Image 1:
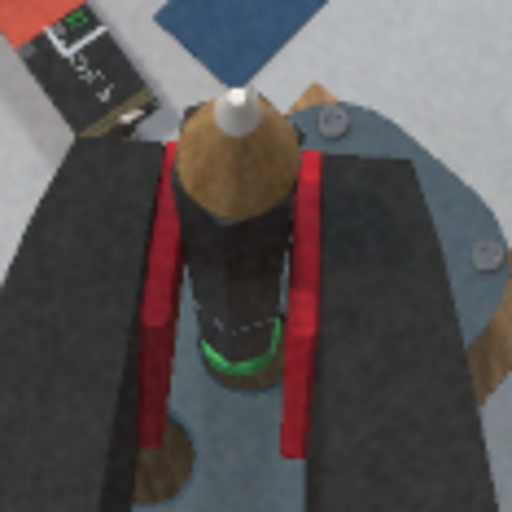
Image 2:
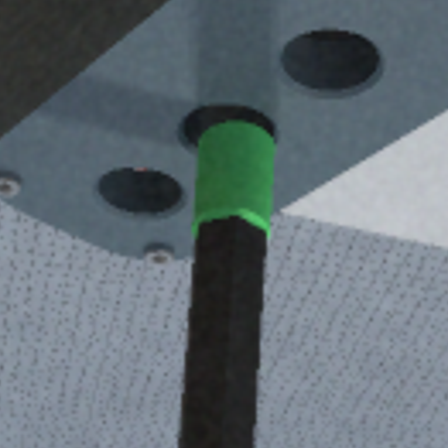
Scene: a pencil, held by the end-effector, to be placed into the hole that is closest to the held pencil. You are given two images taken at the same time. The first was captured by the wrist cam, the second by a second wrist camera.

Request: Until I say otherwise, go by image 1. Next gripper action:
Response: Swing the pencil's rear end 4.2° toward the top of the picture, pivoting on its leading end. Shift the pencil 1.2 mm to the right. Then guide it straight in.
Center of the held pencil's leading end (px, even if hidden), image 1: (239, 337)
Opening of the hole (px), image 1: (248, 342)
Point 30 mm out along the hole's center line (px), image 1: (251, 297)
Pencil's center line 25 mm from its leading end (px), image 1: (239, 316)
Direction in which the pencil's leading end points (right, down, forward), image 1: [0.01, 0.28, 0.96]
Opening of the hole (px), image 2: (227, 134)
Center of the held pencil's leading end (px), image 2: (237, 140)
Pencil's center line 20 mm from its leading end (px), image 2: (227, 275)
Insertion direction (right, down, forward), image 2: [0.07, -0.95, 0.29]
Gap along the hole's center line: 0.4 mm
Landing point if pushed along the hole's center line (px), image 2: (237, 137)
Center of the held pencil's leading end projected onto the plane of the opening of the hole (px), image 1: (239, 338)
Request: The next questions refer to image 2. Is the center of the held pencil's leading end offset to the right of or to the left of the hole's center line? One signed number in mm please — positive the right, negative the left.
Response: 1.2
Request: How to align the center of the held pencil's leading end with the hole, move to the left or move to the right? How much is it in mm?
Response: 1.2 mm left
